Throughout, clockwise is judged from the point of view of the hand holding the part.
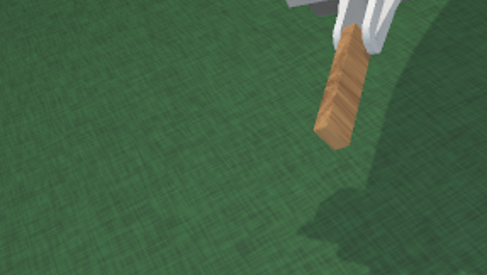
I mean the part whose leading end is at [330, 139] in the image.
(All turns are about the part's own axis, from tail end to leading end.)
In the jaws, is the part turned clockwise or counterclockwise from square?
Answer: Clockwise
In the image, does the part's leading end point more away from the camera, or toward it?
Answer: Toward
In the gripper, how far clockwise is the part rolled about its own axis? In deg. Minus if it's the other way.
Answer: +17
